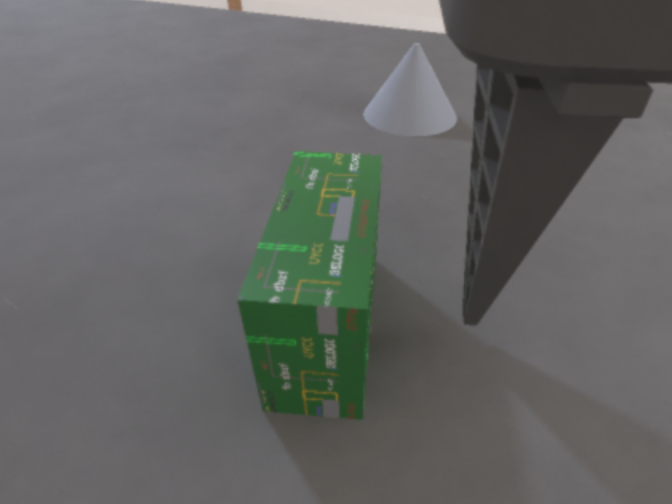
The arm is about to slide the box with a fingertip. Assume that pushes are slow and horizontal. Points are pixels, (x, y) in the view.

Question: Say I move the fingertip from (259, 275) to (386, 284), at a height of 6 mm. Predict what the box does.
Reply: It slides, and turns clockwise by about 35° (seen from above).

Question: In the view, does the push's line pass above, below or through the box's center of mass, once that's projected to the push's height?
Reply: Above it
